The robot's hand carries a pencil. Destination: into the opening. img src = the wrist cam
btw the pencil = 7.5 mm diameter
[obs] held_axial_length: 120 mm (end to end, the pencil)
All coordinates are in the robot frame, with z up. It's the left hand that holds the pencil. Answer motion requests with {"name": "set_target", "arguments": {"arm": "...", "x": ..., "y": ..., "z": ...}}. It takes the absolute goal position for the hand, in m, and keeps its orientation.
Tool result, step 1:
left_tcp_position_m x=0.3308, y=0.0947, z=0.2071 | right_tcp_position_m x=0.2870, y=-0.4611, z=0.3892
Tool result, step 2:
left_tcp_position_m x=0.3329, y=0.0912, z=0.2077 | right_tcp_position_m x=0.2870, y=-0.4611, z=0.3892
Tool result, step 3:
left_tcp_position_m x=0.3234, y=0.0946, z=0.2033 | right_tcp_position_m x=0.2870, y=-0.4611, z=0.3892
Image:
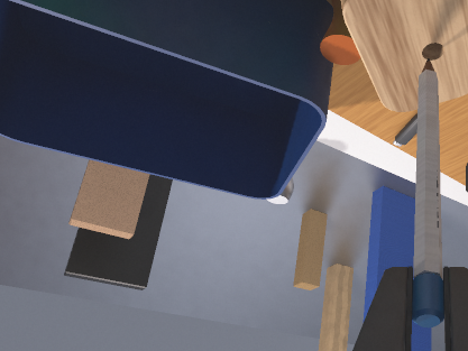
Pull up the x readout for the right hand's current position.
0.2870
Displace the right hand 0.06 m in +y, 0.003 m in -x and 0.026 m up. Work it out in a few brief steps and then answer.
Now at x=0.2870, y=-0.4611, z=0.3892
Move by x=-0.0030, y=0.0600, z=0.0260
x: 0.2870 - 0.0030 = 0.2840
y: -0.4611 + 0.0600 = -0.4011
z: 0.3892 + 0.0260 = 0.4152
=> {"name": "set_target", "arguments": {"arm": "right", "x": 0.2840, "y": -0.4011, "z": 0.4152}}
